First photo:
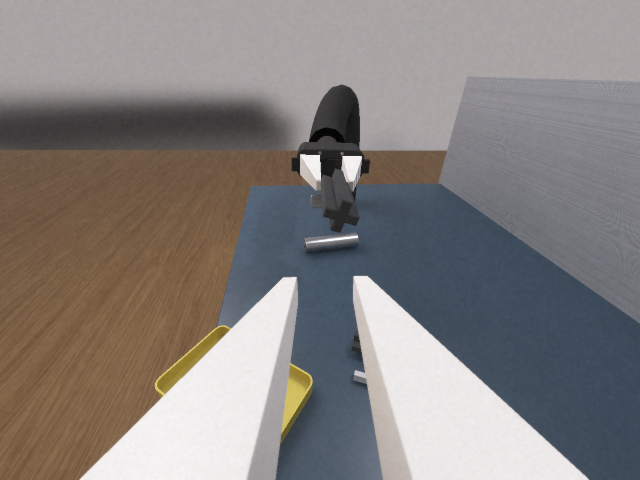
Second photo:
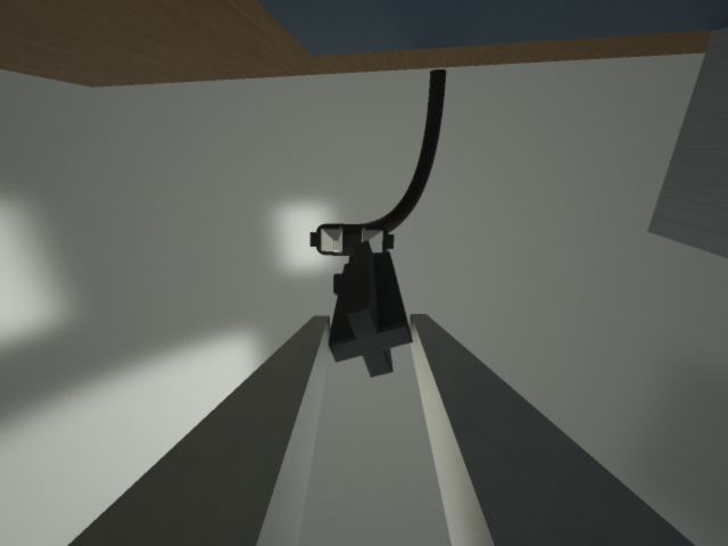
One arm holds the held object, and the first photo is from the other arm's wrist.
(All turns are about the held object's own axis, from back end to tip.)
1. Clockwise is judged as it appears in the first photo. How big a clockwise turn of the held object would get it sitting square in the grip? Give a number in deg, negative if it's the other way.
-16
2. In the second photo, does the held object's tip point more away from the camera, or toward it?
away
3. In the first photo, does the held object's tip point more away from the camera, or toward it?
toward
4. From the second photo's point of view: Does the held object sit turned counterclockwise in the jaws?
yes
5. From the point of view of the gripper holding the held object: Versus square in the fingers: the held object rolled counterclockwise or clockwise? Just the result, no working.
counterclockwise
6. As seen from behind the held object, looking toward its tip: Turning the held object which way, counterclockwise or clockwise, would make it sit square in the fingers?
clockwise
